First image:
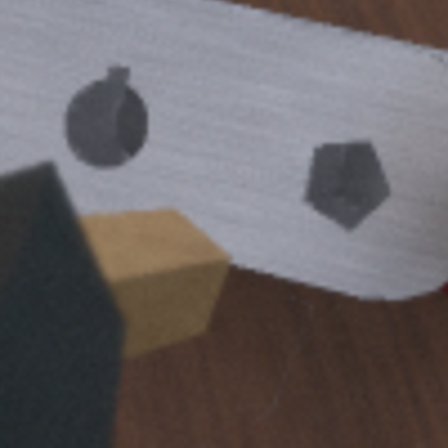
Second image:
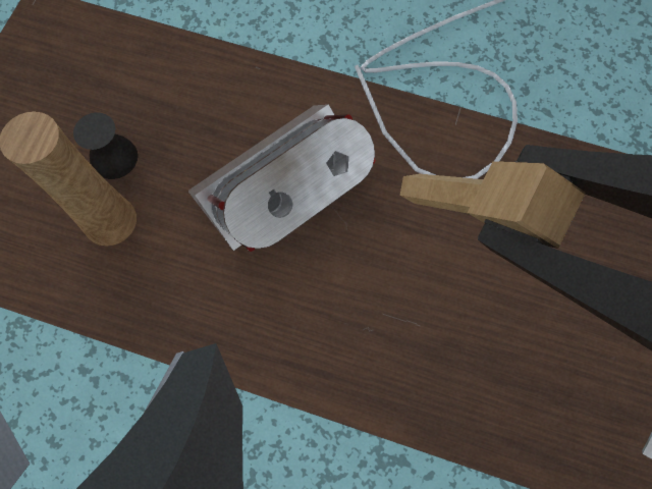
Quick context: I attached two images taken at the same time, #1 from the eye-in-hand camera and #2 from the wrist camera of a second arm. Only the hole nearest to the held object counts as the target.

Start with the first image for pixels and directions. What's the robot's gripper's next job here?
Turn the held object 29 degrees clockwise, as seen from its tail end. Move the held object 2 mm right and 7 mm up in the image. Then slide it straight in.
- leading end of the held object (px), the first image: (170, 275)
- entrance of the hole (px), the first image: (345, 182)
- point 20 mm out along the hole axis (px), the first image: (316, 187)
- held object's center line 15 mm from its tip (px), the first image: (124, 284)
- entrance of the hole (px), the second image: (338, 163)
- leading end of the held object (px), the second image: (412, 187)
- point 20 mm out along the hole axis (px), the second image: (352, 166)
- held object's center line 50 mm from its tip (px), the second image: (476, 196)
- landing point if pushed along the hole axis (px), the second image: (344, 174)
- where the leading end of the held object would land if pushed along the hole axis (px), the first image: (335, 226)

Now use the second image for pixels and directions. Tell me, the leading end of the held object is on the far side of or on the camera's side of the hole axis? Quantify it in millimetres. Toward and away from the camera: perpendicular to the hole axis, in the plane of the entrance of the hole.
far side, 5 mm

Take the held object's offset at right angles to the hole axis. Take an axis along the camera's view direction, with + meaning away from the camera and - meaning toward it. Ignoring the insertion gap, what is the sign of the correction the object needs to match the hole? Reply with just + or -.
-
